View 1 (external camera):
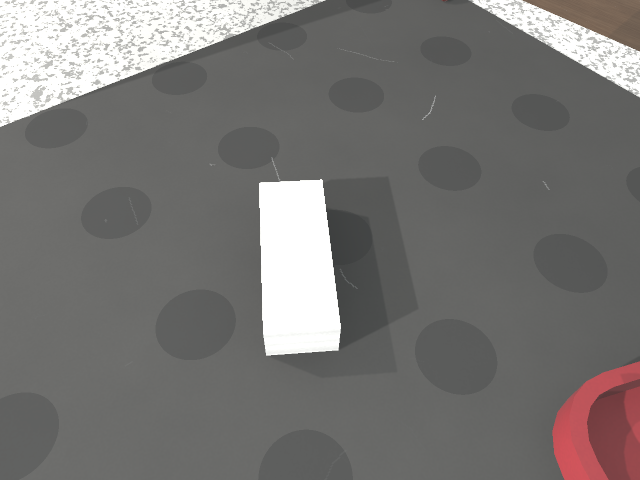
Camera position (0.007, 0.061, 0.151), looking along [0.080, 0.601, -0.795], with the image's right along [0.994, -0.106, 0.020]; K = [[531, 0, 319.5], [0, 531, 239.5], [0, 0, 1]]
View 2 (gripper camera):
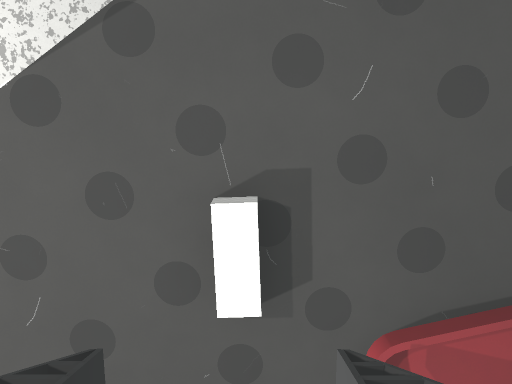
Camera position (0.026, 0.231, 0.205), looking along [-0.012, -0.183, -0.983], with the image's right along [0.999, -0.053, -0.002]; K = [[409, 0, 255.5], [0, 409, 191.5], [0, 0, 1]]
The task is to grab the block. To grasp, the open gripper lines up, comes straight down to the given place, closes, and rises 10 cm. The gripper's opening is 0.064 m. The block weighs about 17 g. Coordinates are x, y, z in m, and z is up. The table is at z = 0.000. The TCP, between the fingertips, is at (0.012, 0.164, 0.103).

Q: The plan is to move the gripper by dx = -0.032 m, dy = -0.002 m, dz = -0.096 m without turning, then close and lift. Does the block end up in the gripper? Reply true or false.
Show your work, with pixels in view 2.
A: Open fingertips: (111, 258) and (236, 258)
Their height above the table: 0.006 m
Way in: a finger hits the block at (235, 253).
Answer: false
